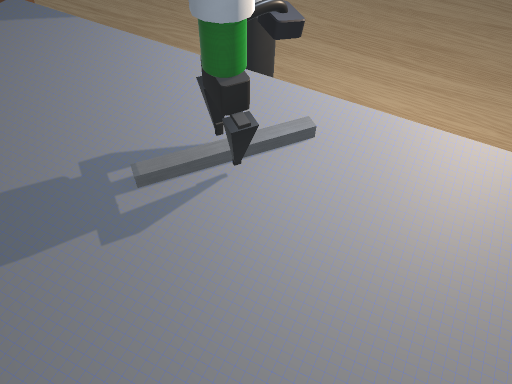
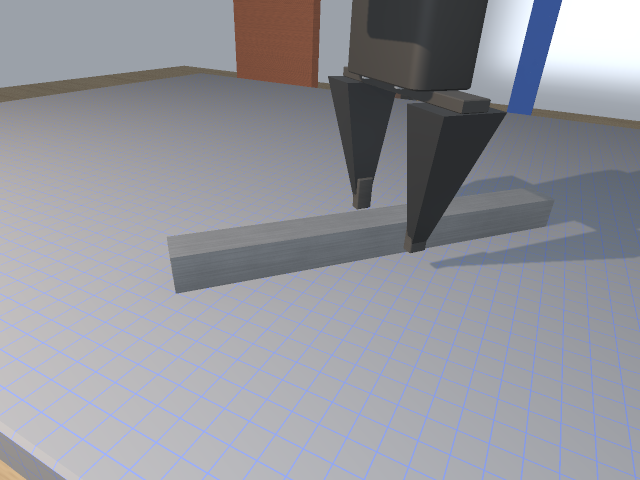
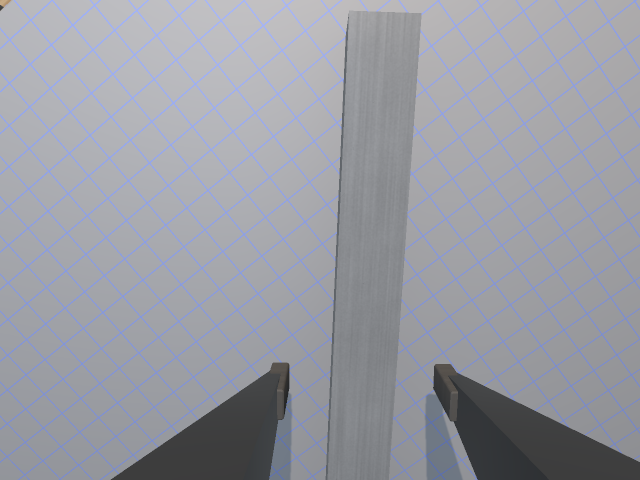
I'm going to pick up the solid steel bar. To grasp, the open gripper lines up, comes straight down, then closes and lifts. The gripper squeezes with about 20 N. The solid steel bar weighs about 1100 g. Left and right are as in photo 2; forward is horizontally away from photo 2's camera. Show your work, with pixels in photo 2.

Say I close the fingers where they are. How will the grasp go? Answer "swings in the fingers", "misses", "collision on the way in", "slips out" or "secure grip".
Open fingertips: [363, 208] and [410, 246]
Their height above the table: 15 mm
Way in: clear.
The fingers overlap it by 7 mm from their tips.
Width at the pads: 23 mm
Once gripped, the pads press on it head-on.
Weight: about 1100 g
Center of mass: [384, 230], 0 mm horizontally from the middle of where it's gripped
The pads can hold that.
Answer: secure grip
